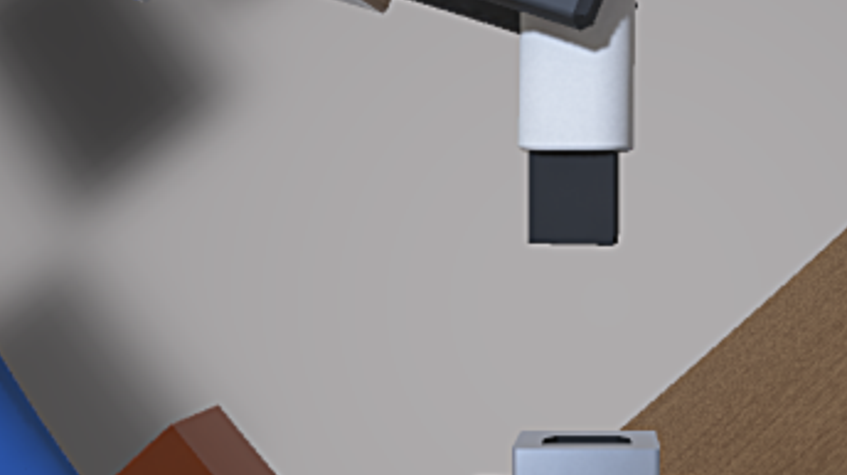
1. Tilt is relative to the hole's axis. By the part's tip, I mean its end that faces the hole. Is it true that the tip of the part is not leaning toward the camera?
Yes

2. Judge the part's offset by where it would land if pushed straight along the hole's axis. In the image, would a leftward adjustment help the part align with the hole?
No

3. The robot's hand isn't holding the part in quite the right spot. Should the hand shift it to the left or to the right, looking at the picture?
It should shift it to the right.
